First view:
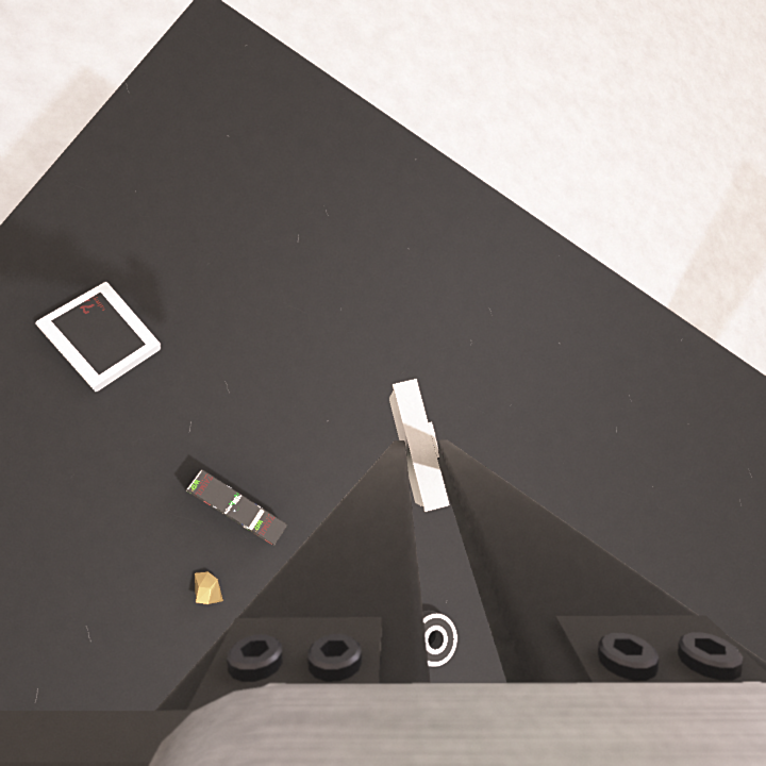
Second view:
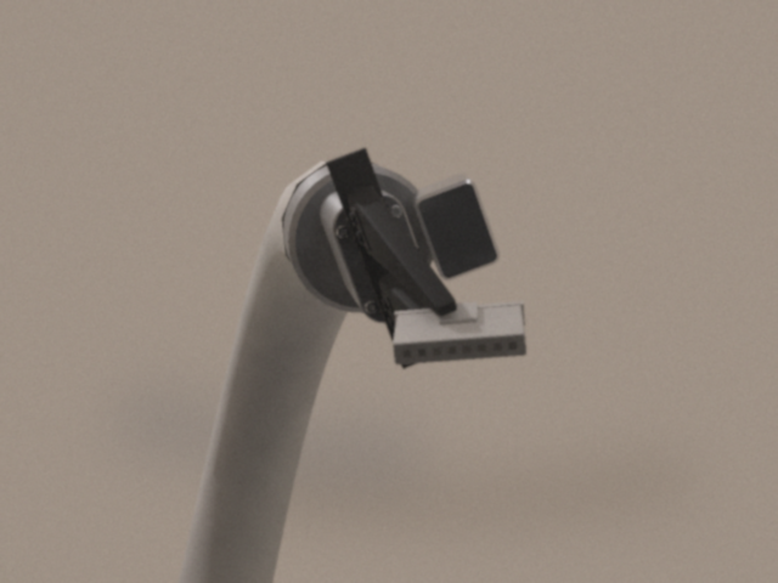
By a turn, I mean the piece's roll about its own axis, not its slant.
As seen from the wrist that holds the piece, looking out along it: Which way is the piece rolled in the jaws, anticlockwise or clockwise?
anticlockwise
